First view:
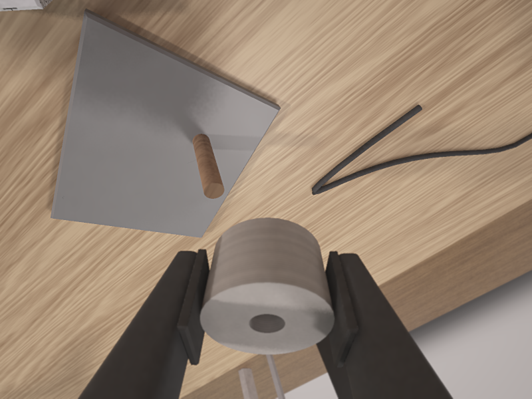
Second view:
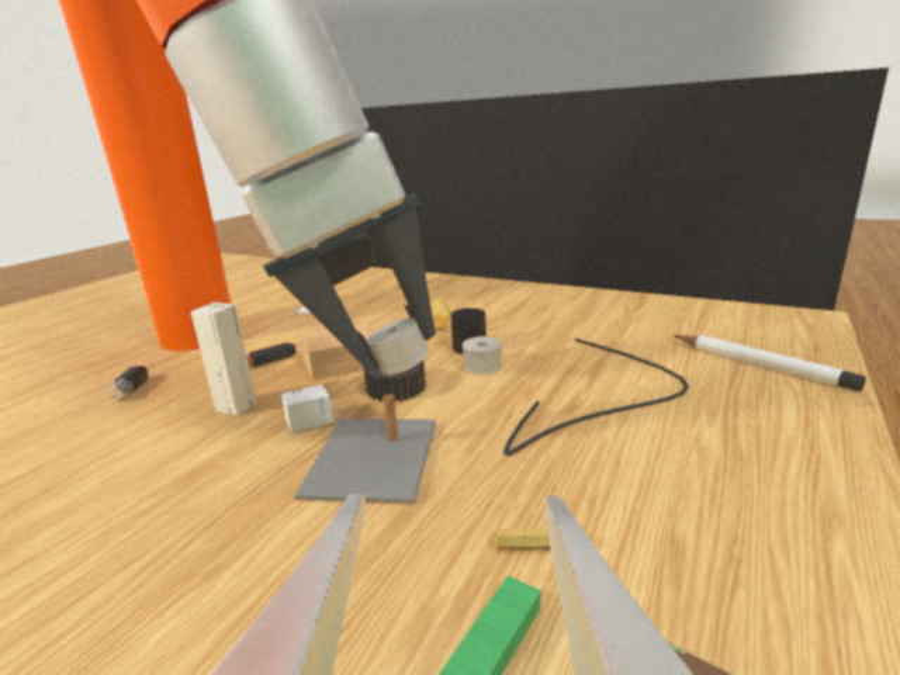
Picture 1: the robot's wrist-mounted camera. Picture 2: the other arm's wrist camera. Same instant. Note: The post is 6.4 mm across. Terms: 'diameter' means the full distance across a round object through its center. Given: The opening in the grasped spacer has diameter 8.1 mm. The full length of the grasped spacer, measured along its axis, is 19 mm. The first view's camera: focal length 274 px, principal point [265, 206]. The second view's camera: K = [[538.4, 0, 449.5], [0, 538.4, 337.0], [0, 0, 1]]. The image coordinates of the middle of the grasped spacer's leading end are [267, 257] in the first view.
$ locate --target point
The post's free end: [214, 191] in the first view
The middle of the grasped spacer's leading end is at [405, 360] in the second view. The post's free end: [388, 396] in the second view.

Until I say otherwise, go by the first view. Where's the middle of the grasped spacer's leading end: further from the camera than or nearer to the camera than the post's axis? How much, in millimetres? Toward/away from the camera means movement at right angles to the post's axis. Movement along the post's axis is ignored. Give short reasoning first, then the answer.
The first view: leading end at [267, 257], post at [214, 191]
The second view: leading end at [405, 360], post at [388, 396]
Let g be the gap along the axis, d the offset away from the first view's camera, and s the offset to the right in the first view
s ≈ 9.0 mm
In the first view it looks 21.4 mm out along the axis: 0.67 g + 0.74 d - 0.06 s = 21.4
In the second view it looks 19.1 mm out along the axis: 0.89 g - 0.43 d + 0.19 s = 19.1
Solving: g = 23.6 mm, d = 8.3 mm
Answer: 8.3 mm further
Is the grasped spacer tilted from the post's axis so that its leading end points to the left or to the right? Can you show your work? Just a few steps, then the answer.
Leading end at [267, 257]
10 mm back along its center line: [267, 287]
If it were straight, that would be at [279, 289]
The difference has a component of 11.0 px to the left
At about 3.97 px/mm, that's 11.0 / 3.97 = 2.8 mm
Its rear end leans asin(2.8 / 10) = 16° that way, so its leading end points to the right
Answer: right
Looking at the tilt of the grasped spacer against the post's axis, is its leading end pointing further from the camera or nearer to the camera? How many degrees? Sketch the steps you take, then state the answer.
If it were straight, the grasped spacer would be seen about 59° from end-on
It's seen about 48° from end-on
Its rear end leans 59 - 48 = 11° nearer to the camera, so its leading end points further from the camera
Answer: 11° further
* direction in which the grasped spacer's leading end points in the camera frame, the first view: [0.01, -0.61, 0.79]
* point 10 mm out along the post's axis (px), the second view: [386, 381]
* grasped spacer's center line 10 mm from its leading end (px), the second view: [397, 345]
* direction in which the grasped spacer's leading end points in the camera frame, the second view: [0.39, 0.86, 0.34]
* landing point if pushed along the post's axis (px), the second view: [408, 397]
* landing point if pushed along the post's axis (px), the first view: [246, 200]
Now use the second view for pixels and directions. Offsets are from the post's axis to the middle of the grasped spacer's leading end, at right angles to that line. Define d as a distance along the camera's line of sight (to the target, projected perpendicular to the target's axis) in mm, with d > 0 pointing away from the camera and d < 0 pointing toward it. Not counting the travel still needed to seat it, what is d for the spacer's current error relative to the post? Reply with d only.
-3.6
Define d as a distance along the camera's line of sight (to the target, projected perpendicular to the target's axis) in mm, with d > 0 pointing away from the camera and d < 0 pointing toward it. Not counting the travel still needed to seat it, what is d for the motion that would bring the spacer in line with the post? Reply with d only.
3.6
